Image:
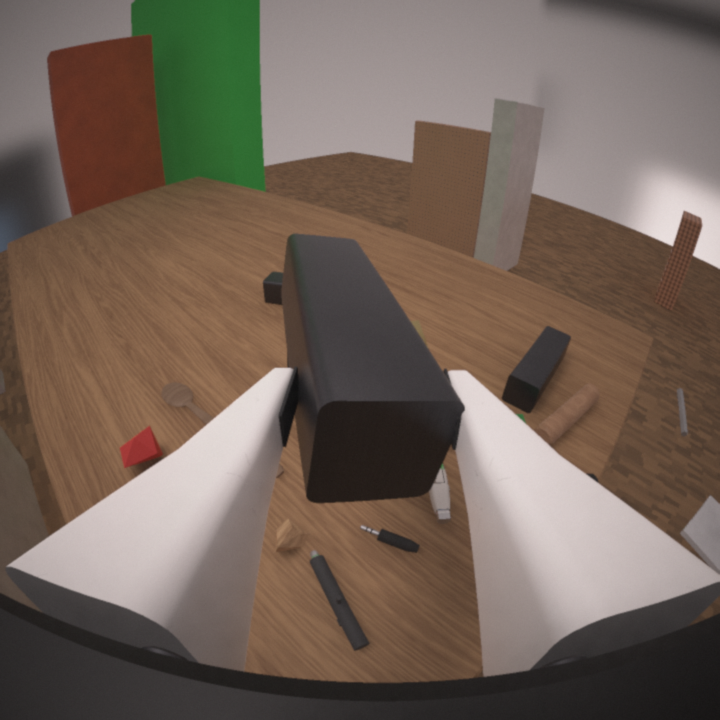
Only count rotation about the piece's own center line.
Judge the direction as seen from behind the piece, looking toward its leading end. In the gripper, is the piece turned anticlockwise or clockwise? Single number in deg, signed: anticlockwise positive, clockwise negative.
-10.5
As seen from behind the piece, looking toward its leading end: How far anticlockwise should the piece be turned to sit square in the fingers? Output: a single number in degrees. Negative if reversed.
10.5
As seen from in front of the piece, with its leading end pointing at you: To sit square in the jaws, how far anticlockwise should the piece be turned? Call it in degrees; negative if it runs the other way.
-10.5
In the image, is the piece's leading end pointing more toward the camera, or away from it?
away
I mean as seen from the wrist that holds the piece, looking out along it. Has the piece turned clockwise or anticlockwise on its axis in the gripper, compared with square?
clockwise
